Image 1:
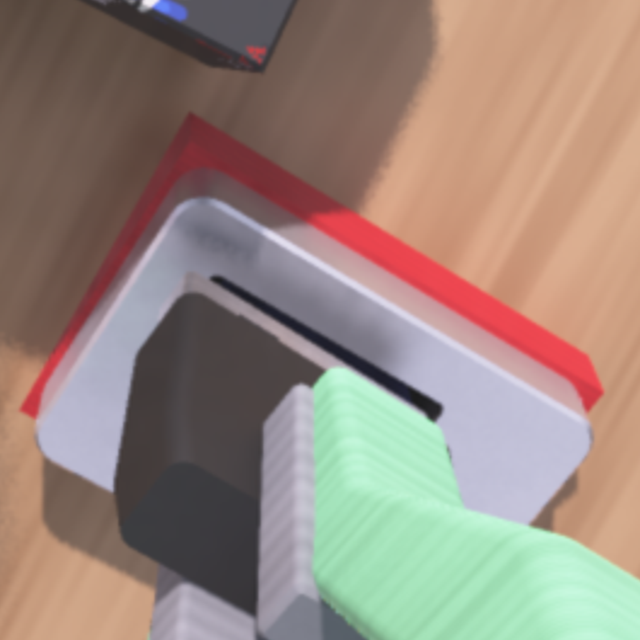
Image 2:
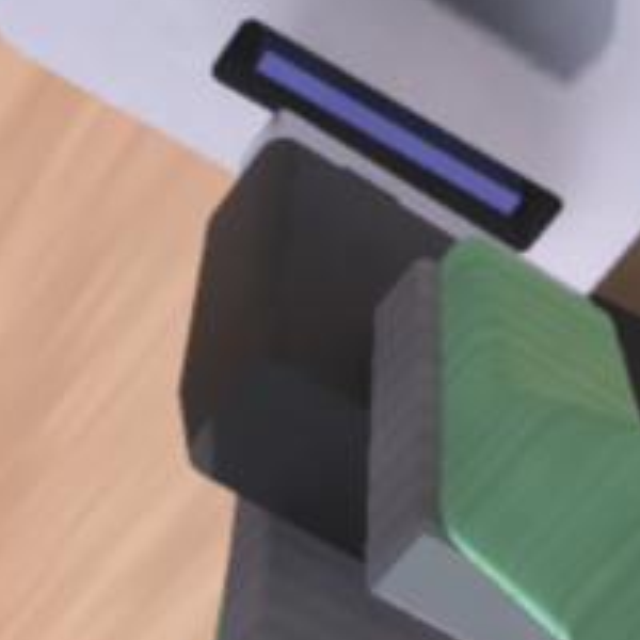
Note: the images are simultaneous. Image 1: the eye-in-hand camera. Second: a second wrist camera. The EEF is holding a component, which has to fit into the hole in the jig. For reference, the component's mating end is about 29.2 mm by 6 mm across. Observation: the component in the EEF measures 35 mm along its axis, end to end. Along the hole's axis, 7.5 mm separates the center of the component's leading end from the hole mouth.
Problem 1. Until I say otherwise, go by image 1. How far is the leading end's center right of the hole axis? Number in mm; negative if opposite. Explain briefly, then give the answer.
Leading end at (295, 364), hole at (317, 363)
Gap along the axis ≈ 7.5 mm
Pushed straight in, it lands at (293, 332)
Its miss has a component of 20.9 px left
Scale that way ≈ 9.52 px/mm
Offset = 20.9 / 9.52 = 2.2 mm
Final answer: -2.2
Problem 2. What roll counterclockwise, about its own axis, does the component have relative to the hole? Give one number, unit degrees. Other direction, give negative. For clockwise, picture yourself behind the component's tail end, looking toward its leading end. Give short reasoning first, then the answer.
Across its leading end, its midline runs from (172, 289) to (411, 435)
Matched to the hole, that would run from (170, 293) to (414, 432)
So it's rolled about 2° clockwise
Final answer: -2
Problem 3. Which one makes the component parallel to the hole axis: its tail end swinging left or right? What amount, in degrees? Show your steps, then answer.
Leading end at (295, 364)
10 mm back along its center line: (295, 417)
If it were straight, that would be at (299, 412)
The difference has a component of 3.9 px left
At about 10.54 px/mm, that's 3.9 / 10.54 = 0.4 mm
Its tail end leans asin(0.4 / 10) = 2° that way, so its leading end points right
Final answer: 2° right
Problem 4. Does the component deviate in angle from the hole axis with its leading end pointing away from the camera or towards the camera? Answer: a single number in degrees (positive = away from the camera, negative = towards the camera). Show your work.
Leading end at (295, 364)
10 mm back along its center line: (295, 417)
If it were straight, that would be at (299, 412)
The difference has a component of 4.7 px away from the camera
At about 9.28 px/mm, that's 4.7 / 9.28 = 0.5 mm
Its tail end leans asin(0.5 / 10) = 3° that way, so its leading end points towards the camera
Final answer: -3
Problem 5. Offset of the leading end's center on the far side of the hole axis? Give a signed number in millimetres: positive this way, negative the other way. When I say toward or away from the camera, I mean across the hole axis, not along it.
-3.9
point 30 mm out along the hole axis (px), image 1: (331, 516)
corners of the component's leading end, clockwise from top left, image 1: (189, 266), (429, 415), (394, 455), (156, 311)
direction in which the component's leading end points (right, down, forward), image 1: [0.00, -0.54, 0.84]
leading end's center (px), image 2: (419, 233)
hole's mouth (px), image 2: (390, 139)
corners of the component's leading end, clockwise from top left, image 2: (279, 103), (596, 299), (549, 353), (235, 163)
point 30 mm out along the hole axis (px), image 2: (370, 370)
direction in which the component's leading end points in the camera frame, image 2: [0.00, -0.54, 0.84]
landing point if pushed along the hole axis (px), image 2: (422, 181)
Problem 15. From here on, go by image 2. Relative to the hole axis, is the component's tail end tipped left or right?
right
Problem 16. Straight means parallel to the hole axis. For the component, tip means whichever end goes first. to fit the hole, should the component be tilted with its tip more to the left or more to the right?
right
